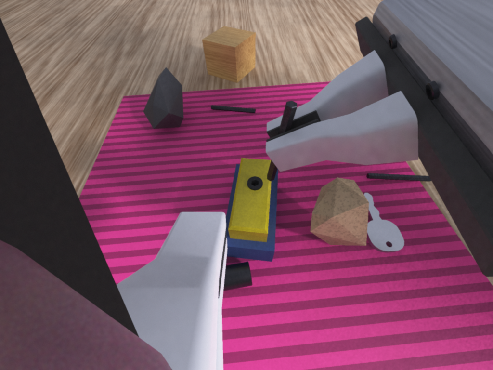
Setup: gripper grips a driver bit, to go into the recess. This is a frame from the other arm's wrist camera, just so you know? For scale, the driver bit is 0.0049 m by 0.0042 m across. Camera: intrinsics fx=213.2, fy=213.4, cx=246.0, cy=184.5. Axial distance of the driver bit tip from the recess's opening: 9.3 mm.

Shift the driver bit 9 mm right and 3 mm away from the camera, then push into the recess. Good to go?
No. That move goes the wrong way. Tilt the driver bit's upper end 6° left, pivoting on its tip. Turn it 2° clockwise, as seen from its upper end. Move the driver bit 9 mm left and 3 mm away from the camera. Then guide it straight in.

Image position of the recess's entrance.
[254, 182]

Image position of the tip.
[270, 178]

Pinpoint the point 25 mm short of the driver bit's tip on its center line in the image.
[279, 148]

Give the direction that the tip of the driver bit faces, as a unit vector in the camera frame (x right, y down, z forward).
[-0.08, 0.55, 0.83]

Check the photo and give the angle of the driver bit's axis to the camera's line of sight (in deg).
37°

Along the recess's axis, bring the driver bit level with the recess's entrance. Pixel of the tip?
[269, 187]
